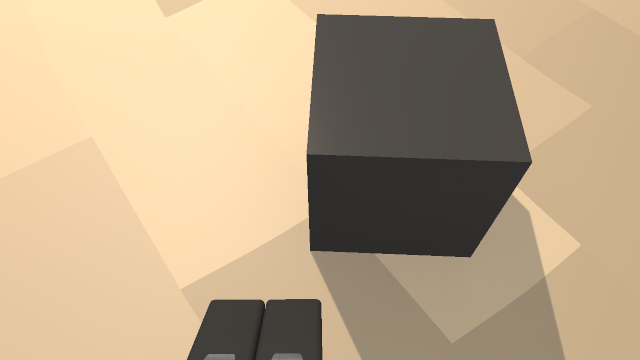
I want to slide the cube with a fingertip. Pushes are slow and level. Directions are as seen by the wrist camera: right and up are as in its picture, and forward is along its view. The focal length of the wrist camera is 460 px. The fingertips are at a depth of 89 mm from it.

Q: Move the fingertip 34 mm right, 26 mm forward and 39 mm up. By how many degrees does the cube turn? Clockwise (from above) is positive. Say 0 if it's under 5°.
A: 0
